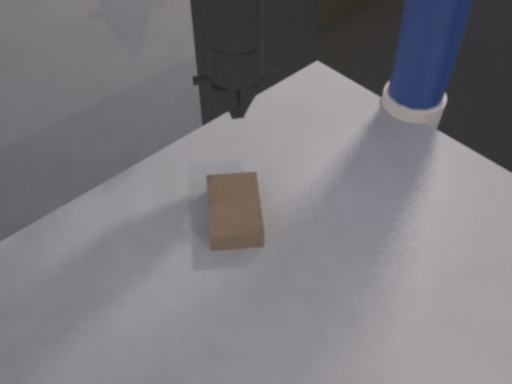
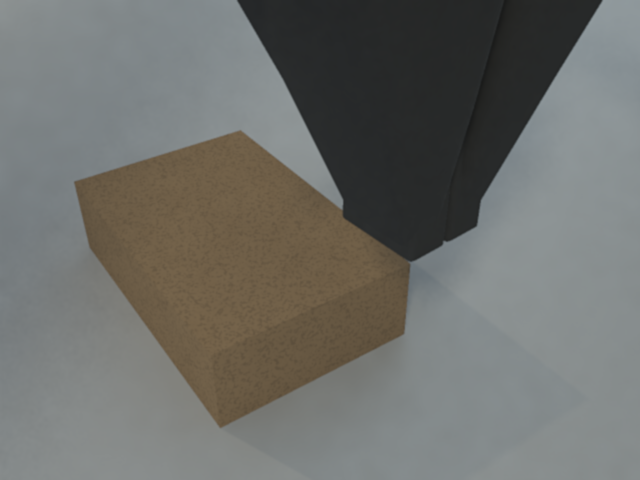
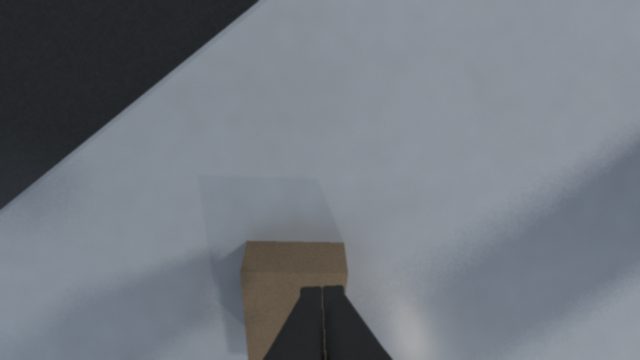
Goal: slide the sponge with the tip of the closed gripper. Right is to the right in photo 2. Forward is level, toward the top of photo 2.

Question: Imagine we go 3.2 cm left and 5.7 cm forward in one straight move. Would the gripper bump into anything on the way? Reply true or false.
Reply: false
